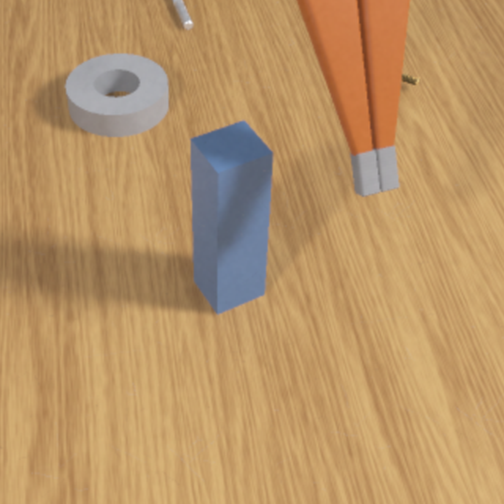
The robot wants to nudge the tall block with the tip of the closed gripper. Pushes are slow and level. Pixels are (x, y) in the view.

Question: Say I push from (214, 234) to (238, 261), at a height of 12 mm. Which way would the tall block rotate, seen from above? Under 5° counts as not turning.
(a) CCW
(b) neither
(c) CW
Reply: c
